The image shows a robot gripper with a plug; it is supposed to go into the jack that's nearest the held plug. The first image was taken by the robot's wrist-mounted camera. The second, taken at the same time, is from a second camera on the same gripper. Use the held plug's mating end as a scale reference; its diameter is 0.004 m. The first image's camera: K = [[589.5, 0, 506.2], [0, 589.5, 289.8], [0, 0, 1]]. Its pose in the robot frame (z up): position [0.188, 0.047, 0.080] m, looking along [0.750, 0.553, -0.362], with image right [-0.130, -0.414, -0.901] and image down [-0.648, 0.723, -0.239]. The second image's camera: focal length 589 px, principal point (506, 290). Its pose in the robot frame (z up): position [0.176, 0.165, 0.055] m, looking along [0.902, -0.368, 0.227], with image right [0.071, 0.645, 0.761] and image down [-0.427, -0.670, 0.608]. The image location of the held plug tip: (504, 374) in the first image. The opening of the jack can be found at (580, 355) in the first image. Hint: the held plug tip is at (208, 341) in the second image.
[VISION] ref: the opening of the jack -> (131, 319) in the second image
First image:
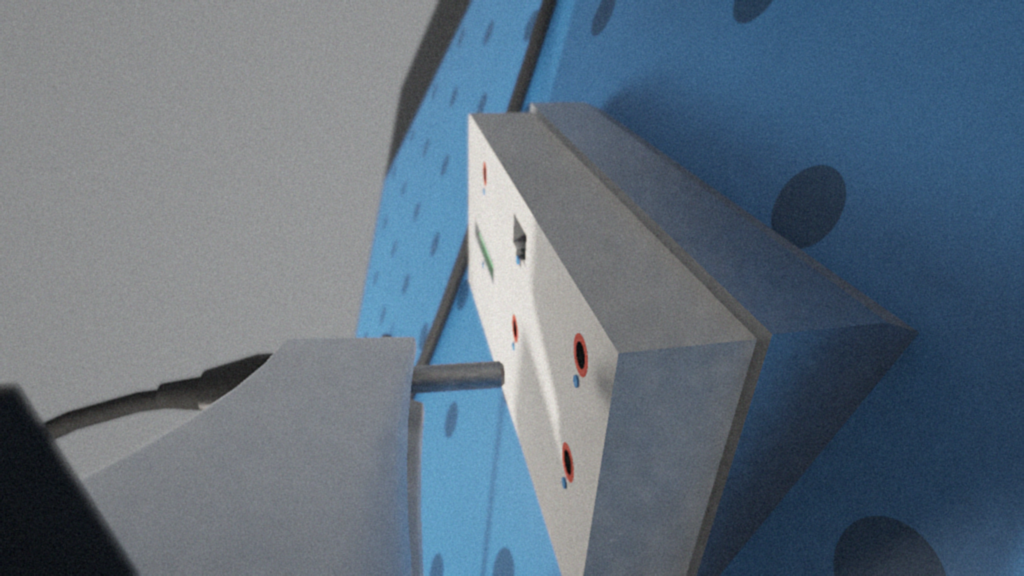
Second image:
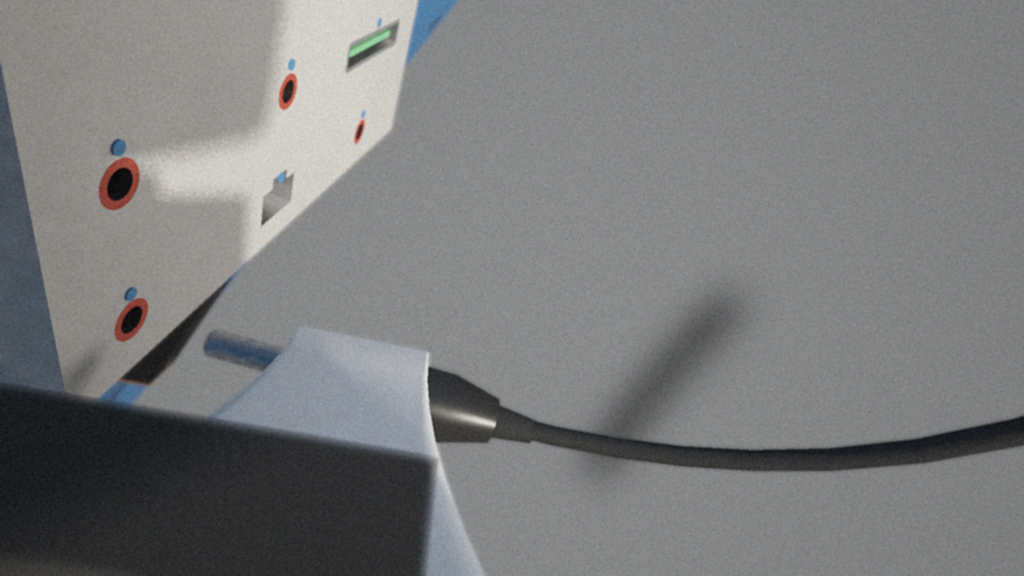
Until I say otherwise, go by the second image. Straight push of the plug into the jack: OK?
No. Swing the plug's tail end 5 degrees toward the bottom of the picture and 2 degrees toward the viewer, pivoting on its leading end. Shift the plug 0.9 mm toward the bottom of the picture and 1.6 mm away from the viewer. Then guide it straight in.
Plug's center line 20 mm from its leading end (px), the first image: (365, 382)
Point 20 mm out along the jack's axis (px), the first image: (447, 368)
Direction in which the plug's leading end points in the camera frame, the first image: [0.99, -0.05, 0.10]
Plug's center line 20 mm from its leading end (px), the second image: (347, 380)
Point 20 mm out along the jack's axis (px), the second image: (264, 370)
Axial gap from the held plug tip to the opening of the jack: 11.7 mm
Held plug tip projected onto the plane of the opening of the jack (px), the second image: (129, 311)
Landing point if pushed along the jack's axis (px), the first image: (580, 366)
